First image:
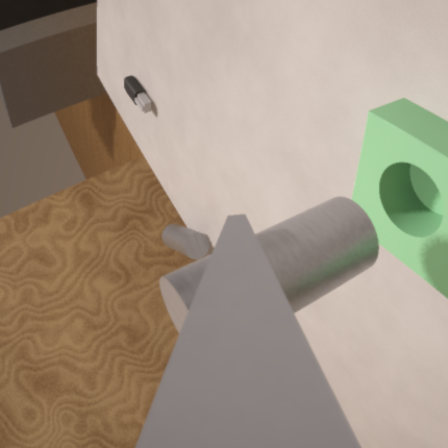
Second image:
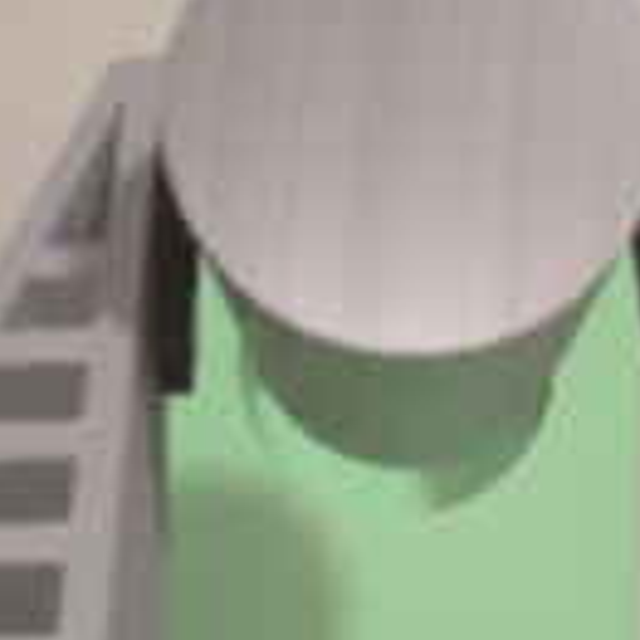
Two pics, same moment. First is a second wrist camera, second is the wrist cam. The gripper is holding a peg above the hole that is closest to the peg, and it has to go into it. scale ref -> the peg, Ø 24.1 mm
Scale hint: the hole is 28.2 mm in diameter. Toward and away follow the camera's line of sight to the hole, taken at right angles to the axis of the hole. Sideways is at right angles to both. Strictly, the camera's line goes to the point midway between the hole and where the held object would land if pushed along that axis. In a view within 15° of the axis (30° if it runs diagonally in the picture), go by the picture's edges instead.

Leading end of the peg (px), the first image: (349, 233)
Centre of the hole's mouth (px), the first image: (409, 200)
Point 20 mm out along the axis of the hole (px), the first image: (373, 224)
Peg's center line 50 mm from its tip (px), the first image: (206, 308)
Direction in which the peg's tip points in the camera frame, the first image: [0.81, -0.37, 0.46]
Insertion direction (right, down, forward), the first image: [0.78, -0.40, 0.47]
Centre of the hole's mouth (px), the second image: (395, 360)
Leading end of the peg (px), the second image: (406, 308)
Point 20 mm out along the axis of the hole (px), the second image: (390, 333)
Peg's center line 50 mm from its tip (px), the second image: (412, 138)
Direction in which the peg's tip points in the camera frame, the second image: [-0.06, 0.38, 0.92]
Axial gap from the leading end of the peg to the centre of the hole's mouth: 30.6 mm
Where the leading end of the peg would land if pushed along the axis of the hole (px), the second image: (411, 353)
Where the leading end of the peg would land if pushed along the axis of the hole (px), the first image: (409, 196)

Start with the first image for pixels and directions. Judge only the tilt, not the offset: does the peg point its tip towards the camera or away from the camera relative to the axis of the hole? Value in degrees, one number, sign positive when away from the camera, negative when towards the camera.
0

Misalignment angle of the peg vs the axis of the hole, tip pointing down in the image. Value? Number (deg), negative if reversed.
+3

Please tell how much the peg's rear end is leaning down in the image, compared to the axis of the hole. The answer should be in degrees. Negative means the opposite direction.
-3

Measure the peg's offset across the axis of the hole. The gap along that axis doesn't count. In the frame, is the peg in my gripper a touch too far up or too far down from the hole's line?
up

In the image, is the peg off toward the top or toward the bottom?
Top

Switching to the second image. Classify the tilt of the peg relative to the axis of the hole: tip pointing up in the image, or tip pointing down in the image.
Down

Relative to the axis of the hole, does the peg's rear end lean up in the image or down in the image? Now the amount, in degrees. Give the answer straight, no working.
Up, 2°
